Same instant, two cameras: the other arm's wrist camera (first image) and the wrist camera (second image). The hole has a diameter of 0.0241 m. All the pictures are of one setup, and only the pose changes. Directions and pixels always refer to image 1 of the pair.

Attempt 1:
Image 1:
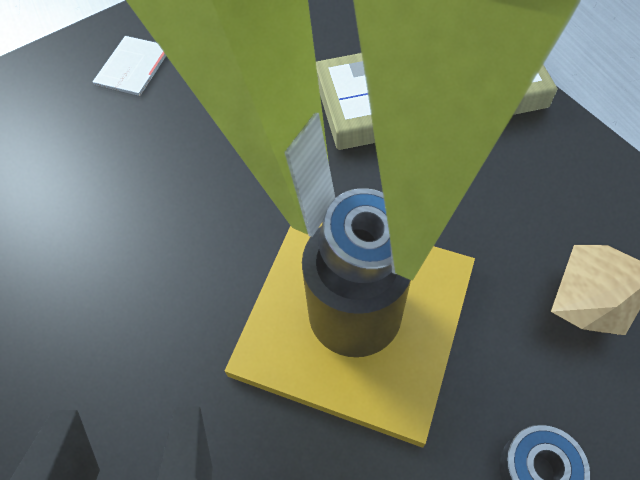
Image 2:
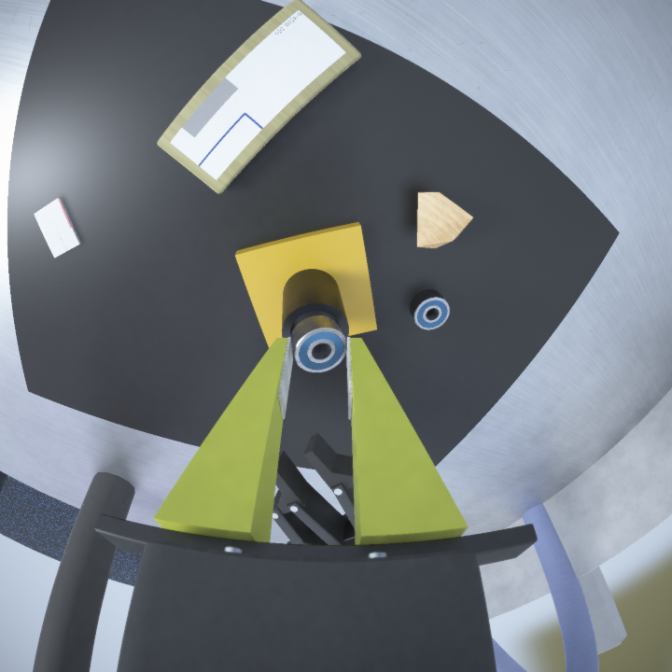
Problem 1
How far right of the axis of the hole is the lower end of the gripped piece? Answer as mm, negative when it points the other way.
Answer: 0.6
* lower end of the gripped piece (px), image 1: (360, 243)

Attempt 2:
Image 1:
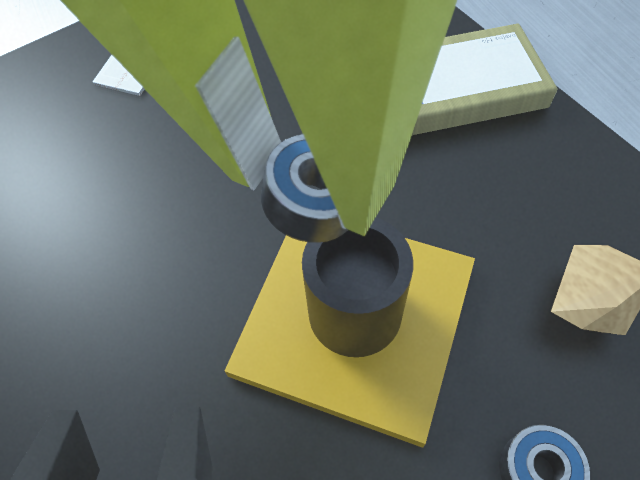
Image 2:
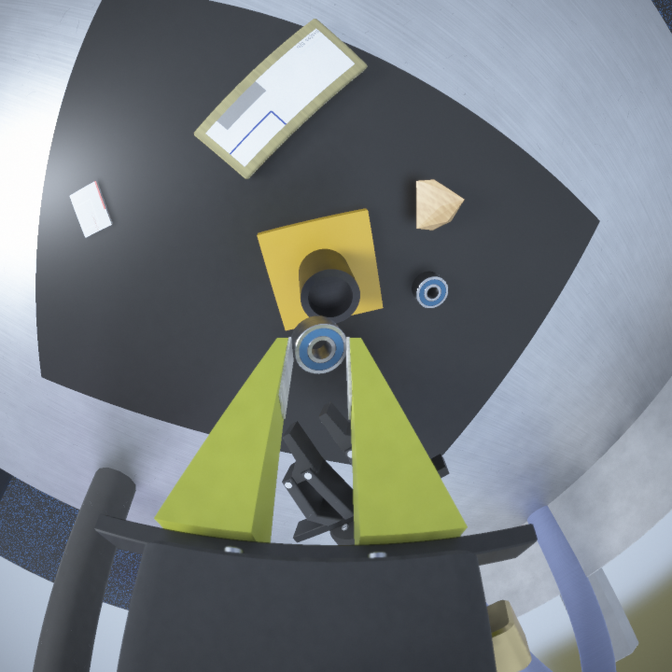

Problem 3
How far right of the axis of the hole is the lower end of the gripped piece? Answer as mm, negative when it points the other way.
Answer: -12.1
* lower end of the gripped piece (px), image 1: (310, 200)
